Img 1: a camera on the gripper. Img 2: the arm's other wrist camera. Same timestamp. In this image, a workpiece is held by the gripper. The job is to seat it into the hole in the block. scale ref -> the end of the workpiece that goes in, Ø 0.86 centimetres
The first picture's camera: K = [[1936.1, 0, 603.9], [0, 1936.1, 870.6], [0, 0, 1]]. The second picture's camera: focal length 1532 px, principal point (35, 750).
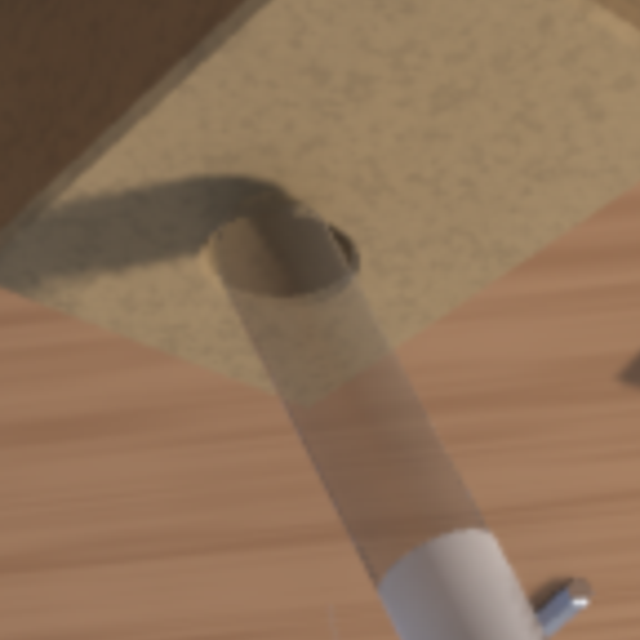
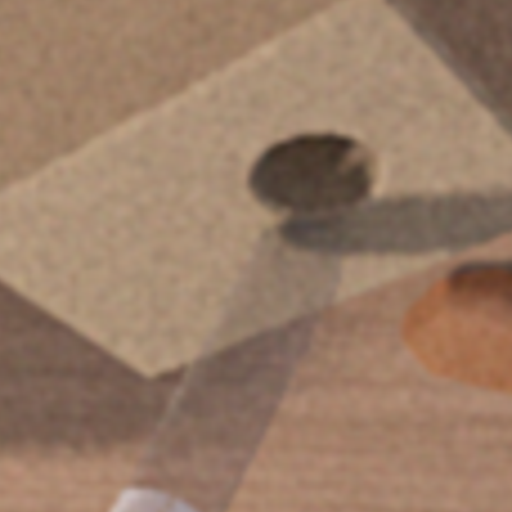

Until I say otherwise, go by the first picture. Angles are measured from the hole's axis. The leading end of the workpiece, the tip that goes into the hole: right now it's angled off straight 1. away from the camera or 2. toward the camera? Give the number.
1
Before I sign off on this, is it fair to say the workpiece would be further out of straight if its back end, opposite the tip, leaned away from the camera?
No
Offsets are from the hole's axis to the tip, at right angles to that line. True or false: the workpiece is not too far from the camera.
True
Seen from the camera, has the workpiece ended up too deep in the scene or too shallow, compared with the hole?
Too shallow
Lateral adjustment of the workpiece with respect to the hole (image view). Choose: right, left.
Right
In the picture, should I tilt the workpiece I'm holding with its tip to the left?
No
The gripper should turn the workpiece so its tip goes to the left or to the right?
So the tip goes to the right.
